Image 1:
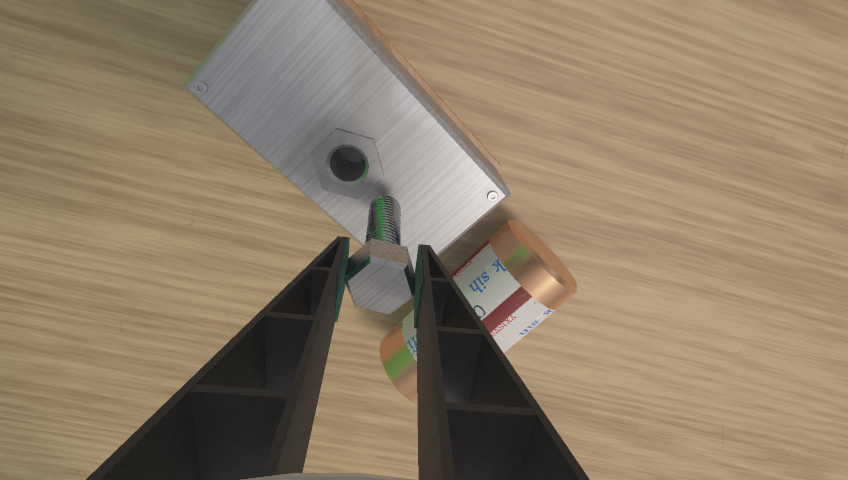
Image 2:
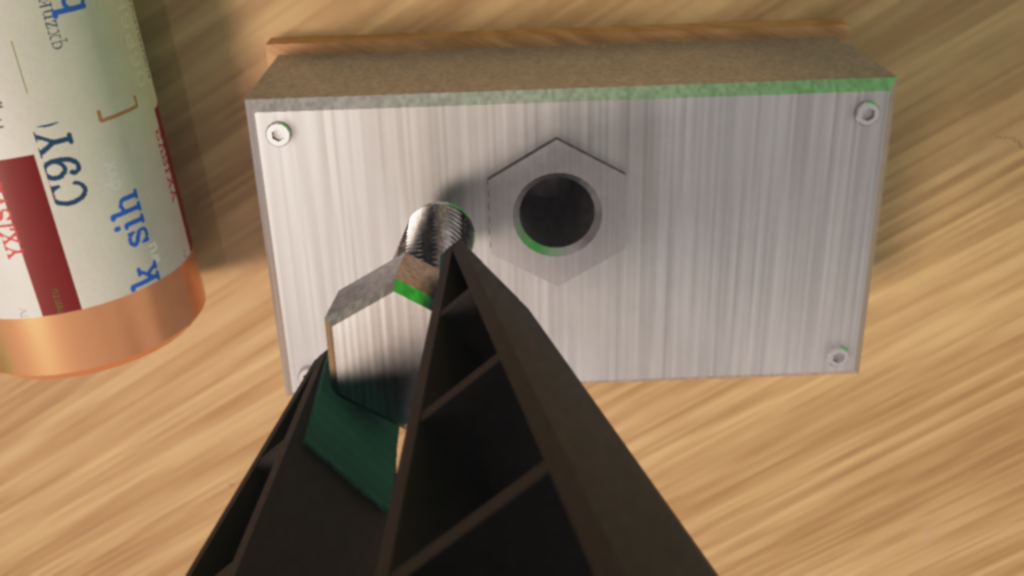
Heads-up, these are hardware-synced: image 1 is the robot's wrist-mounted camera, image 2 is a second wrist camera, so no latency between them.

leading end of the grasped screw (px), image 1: (385, 208)
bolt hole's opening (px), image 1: (347, 165)
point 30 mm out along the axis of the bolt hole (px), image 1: (336, 193)
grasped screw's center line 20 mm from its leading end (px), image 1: (383, 236)
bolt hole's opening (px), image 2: (557, 215)
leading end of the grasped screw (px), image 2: (441, 233)
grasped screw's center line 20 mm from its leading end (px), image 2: (427, 275)
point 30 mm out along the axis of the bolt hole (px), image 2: (571, 288)
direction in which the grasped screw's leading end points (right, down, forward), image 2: [0.05, -0.38, 0.93]
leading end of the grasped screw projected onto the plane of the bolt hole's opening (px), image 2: (442, 219)
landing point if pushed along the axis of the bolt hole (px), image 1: (386, 202)
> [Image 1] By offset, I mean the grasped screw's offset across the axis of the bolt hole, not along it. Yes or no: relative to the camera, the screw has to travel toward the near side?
Yes
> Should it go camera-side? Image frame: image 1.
Yes.
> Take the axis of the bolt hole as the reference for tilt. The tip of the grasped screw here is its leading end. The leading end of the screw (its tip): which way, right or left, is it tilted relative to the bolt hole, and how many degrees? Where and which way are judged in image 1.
Left, 2°
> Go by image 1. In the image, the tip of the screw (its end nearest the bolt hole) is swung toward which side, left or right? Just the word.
left
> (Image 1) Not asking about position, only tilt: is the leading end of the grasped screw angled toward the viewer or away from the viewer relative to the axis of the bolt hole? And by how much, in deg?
5° toward
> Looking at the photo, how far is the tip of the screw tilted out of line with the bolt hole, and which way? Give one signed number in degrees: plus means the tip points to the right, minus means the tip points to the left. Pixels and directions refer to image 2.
4°
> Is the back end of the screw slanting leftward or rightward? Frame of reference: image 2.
It slants leftward.
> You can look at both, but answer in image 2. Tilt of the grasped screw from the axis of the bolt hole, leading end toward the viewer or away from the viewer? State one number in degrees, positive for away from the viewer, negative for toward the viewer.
+4
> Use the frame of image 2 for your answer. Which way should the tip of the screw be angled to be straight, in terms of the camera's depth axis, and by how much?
Toward the camera, 4°
